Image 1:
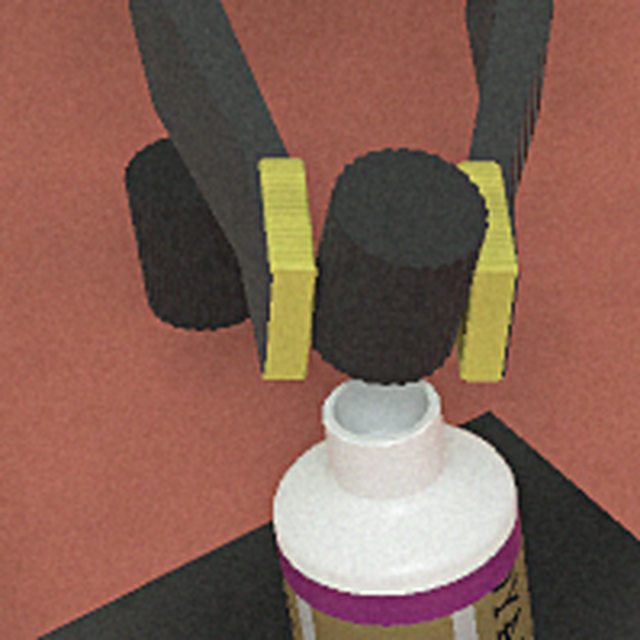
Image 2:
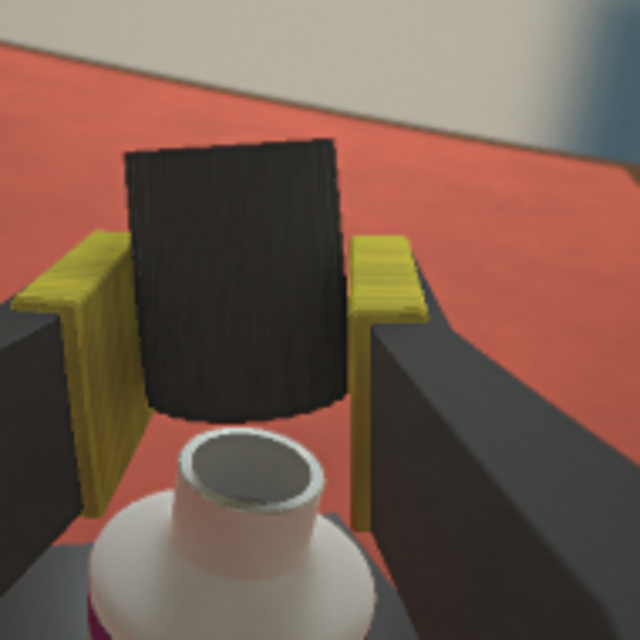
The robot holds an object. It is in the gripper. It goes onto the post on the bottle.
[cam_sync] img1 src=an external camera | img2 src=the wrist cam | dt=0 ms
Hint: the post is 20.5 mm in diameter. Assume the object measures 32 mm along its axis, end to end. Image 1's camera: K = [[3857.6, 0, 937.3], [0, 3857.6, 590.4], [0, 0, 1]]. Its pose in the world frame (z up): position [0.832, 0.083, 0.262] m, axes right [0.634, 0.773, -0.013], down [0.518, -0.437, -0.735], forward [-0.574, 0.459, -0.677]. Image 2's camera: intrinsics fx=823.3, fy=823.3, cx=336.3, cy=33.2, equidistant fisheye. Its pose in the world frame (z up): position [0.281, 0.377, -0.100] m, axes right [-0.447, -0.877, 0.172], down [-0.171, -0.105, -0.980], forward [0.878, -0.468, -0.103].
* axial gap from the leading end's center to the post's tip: 14.9 mm
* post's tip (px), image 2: (251, 466)
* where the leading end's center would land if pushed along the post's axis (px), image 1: (388, 392)
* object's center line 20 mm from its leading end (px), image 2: (236, 238)
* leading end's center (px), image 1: (379, 326)
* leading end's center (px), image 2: (250, 390)
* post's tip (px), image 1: (380, 406)
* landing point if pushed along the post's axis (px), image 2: (236, 479)

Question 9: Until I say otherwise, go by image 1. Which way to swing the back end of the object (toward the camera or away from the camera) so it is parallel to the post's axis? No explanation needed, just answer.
away
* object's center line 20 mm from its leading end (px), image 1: (398, 252)

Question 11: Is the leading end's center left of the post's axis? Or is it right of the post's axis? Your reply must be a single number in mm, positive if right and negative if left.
+1.7
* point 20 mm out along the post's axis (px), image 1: (367, 317)

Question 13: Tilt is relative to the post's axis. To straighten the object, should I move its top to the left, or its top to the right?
Top to the left

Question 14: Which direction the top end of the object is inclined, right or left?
It is inclined to the right.
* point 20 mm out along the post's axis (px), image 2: (272, 346)

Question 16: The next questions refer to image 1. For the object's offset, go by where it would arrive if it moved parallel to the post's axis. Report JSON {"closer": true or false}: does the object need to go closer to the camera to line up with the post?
{"closer": true}

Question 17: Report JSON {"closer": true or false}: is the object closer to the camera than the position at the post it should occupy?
{"closer": false}
